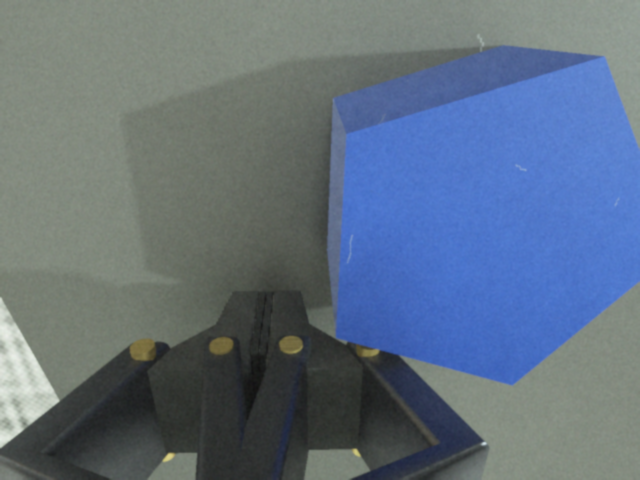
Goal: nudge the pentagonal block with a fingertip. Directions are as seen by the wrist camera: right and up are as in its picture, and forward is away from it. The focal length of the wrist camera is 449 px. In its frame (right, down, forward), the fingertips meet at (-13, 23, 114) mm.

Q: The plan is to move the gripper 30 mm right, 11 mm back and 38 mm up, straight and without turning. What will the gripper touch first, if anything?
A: The pentagonal block

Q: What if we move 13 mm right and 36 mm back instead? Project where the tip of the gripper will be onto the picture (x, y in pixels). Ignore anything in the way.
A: (321, 369)
